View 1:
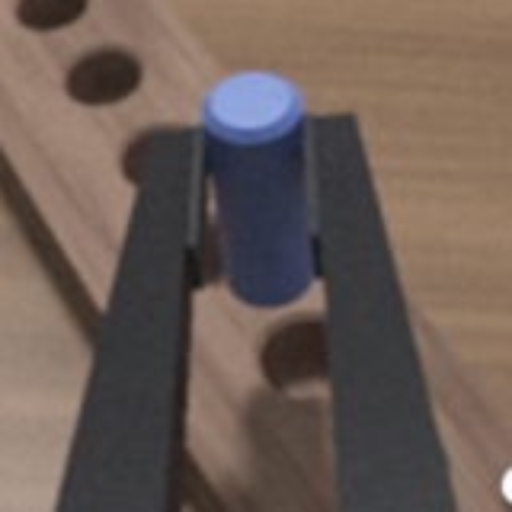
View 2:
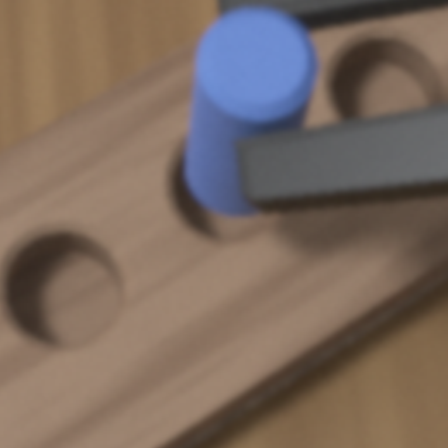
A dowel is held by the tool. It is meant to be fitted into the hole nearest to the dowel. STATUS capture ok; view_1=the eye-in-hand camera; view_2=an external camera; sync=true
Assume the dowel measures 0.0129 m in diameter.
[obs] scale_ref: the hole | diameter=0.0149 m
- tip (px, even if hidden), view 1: x=270, y=280
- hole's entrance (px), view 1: x=307, y=354
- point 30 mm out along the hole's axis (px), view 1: x=289, y=229
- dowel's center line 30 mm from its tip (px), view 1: x=254, y=131
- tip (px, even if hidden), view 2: x=238, y=170
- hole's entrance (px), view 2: x=230, y=183
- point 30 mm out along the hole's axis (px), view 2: x=255, y=105
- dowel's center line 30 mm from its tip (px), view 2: x=255, y=77
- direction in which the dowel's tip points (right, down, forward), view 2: [-0.09, 0.37, 0.92]
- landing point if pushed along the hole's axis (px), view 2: x=224, y=212
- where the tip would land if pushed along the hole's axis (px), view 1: x=282, y=350
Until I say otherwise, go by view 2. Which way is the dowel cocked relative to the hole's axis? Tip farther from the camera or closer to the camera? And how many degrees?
closer, 1 degree
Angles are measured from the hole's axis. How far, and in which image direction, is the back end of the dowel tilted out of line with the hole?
3° to the left
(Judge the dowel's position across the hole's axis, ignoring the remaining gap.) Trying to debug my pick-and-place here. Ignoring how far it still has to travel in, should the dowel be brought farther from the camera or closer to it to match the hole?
Farther
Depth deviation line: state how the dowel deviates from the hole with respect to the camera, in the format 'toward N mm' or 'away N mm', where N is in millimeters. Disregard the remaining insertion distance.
toward 4 mm
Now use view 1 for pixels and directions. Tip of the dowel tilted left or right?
Left
